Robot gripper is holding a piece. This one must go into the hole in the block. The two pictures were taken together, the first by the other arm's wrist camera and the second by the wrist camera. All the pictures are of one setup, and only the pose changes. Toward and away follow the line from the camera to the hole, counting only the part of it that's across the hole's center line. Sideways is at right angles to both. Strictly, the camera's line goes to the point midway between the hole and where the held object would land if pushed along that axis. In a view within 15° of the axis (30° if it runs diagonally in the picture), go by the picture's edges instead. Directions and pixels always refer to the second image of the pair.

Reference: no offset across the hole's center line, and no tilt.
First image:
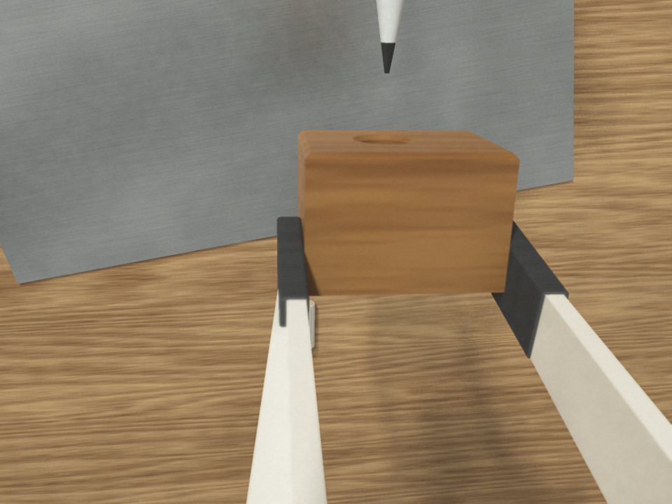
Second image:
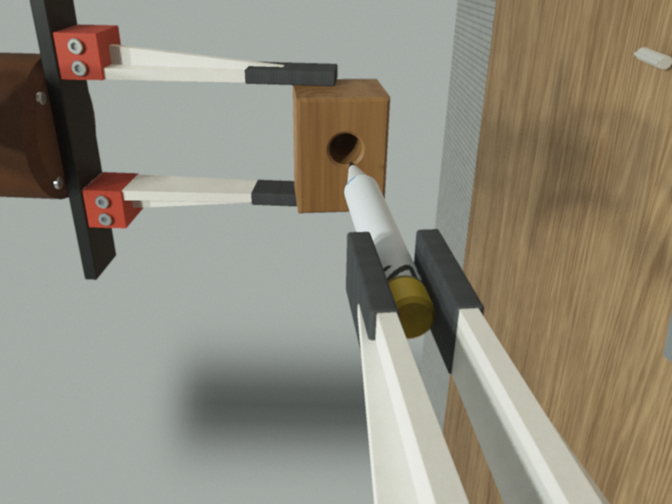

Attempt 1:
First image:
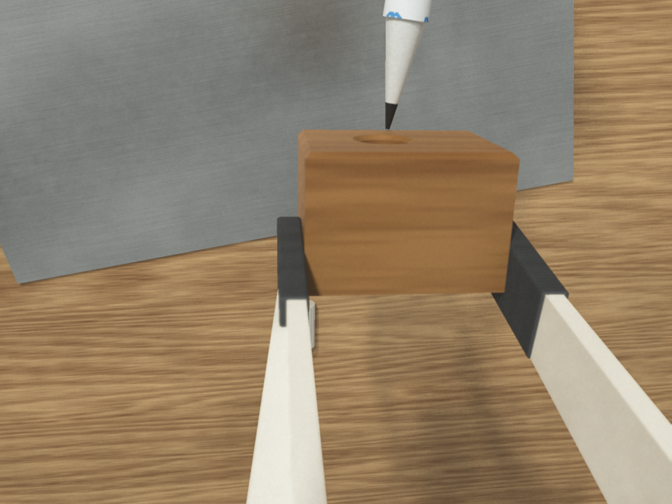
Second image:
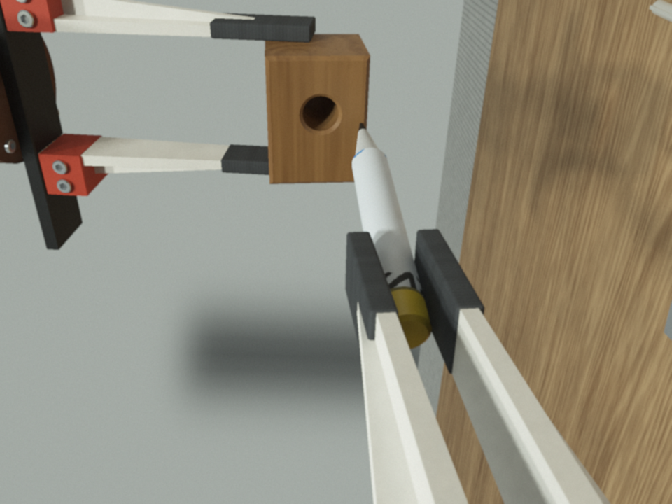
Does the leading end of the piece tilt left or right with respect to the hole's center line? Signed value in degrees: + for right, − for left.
3
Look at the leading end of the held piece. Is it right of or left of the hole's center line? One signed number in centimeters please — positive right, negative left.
1.2
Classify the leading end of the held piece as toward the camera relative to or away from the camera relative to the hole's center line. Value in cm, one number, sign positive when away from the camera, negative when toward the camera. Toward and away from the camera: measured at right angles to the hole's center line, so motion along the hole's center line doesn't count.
0.7
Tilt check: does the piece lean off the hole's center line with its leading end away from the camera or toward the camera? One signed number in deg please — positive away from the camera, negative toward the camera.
-6
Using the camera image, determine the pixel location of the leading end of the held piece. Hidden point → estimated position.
[361, 124]
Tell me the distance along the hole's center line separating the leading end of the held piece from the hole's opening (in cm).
0.0

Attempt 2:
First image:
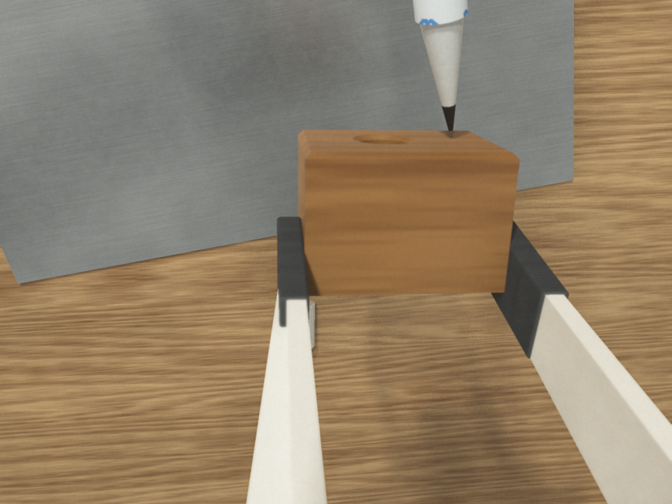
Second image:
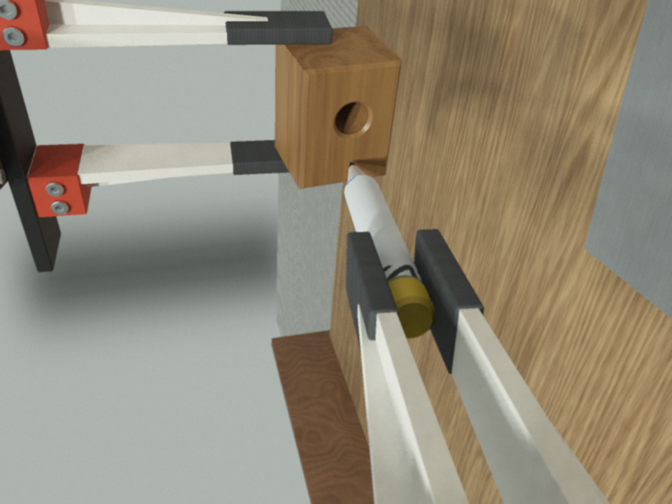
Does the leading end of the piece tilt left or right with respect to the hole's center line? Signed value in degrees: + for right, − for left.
4
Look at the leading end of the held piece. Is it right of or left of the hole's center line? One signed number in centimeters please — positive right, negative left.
-0.9
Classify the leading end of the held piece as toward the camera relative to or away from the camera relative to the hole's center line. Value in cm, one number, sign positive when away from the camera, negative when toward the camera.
1.2
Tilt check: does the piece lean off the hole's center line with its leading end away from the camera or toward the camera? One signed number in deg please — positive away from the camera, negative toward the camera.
20
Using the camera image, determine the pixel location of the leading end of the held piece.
[351, 163]
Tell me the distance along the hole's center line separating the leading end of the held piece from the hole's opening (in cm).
0.2

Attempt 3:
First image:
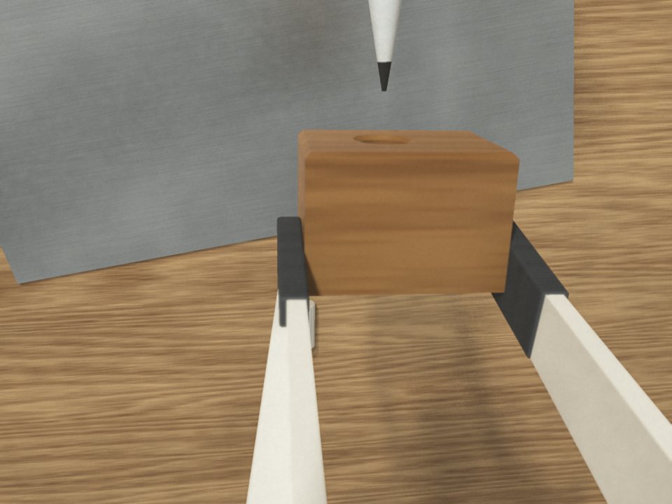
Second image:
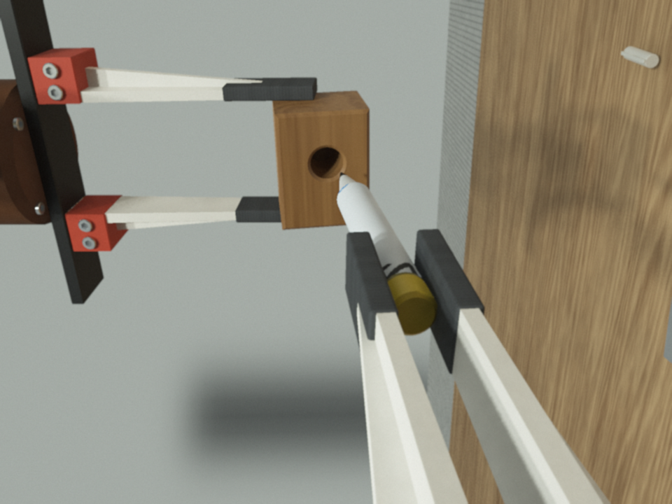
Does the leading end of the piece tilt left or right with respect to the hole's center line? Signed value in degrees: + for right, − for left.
-2
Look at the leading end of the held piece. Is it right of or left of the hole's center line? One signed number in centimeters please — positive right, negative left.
0.4
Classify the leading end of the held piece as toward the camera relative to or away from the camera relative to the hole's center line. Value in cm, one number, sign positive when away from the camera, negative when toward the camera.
0.1
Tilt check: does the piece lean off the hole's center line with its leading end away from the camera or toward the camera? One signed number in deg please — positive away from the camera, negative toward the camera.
1
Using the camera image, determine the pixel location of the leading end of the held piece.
[341, 173]
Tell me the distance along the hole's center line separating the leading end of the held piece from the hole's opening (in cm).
1.0

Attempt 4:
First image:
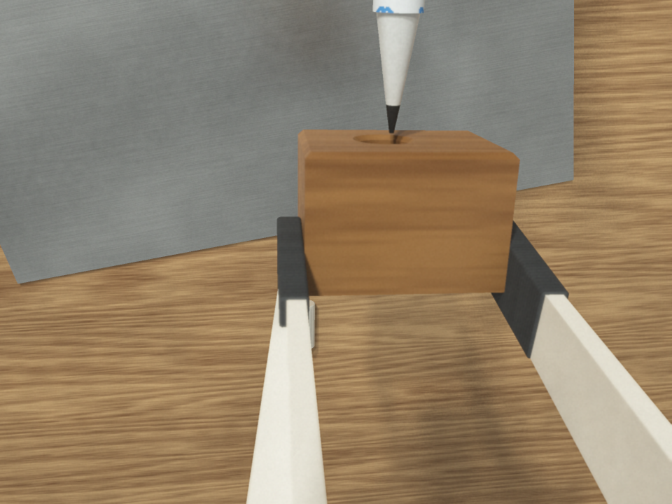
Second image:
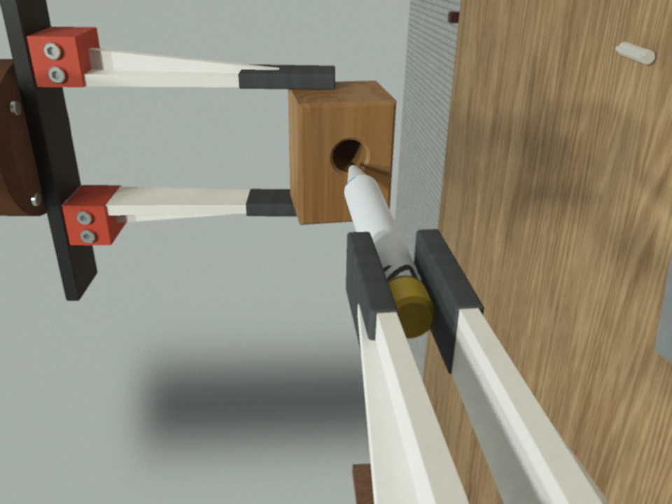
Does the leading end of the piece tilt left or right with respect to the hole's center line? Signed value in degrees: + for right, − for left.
3
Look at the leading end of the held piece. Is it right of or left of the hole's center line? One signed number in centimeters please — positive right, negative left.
-0.1
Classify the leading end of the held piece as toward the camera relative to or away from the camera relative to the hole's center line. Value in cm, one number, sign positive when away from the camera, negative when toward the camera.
0.1
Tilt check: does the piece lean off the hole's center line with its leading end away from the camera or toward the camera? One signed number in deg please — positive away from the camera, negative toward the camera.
2
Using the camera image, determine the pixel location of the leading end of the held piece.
[351, 163]
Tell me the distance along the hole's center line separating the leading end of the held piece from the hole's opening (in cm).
0.1
